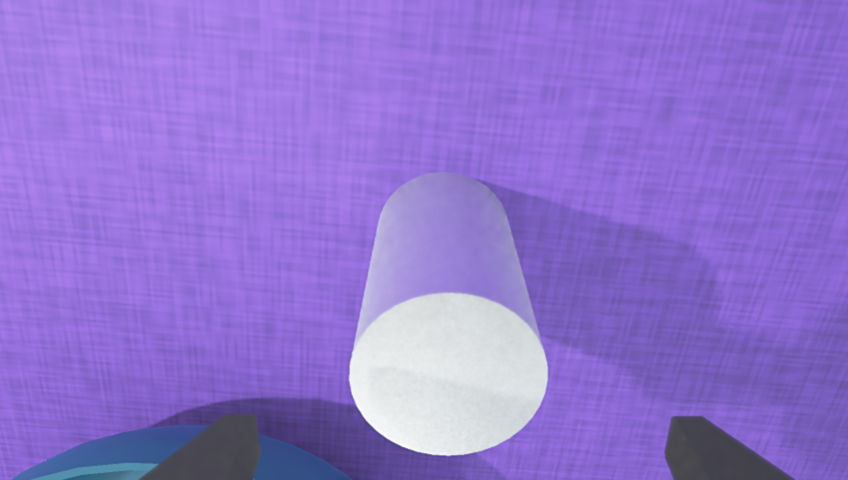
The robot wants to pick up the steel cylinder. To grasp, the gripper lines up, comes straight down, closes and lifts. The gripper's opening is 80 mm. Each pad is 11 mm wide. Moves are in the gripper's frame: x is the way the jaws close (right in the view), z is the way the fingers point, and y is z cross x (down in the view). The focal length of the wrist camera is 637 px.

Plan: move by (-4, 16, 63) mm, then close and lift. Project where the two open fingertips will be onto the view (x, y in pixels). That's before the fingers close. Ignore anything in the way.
(304, 329) and (575, 329)

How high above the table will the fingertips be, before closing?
50 mm

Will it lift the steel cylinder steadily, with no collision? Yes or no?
Yes

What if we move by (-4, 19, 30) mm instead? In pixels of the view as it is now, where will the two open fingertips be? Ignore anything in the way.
(281, 408) and (601, 410)

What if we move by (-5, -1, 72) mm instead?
(299, 261) and (569, 262)

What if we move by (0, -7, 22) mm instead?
(279, 339) and (639, 341)
